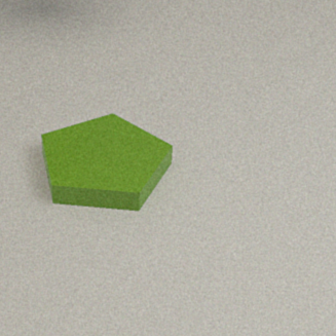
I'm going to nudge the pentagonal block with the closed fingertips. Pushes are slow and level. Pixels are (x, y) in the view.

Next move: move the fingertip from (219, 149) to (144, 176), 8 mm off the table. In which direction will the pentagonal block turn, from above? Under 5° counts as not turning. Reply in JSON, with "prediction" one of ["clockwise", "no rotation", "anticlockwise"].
{"prediction": "clockwise"}
